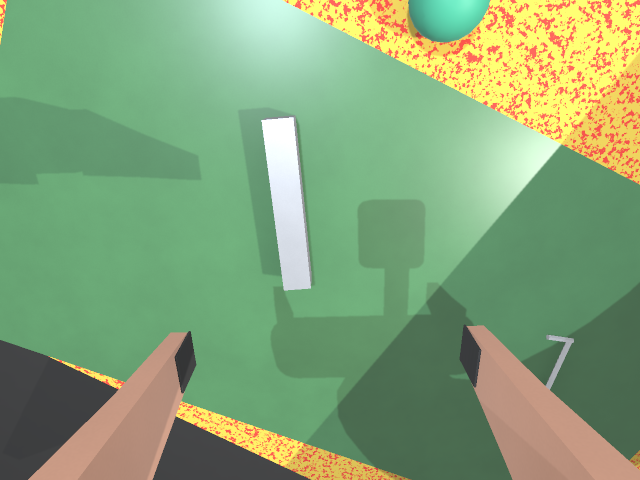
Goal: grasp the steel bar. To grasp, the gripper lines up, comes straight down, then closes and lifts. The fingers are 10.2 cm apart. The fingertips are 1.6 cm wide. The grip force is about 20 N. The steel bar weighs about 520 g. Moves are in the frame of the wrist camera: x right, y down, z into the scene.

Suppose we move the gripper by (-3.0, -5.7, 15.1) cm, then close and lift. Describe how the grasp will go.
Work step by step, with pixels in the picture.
Open fingertips: (218, 219) and (351, 216)
Their height above the table: 1.3 cm
Way in: clear.
The fingers overlap it by 1.1 cm from their tips.
Width at the pads: 2.1 cm
Once gripped, the pads press on it head-on.
Weight: about 520 g
Center of mass: (289, 206), 0.9 cm horizontally from the middle of where it's gripped
The pads can hold that.
Answer: It's held firmly, and lifts cleanly.
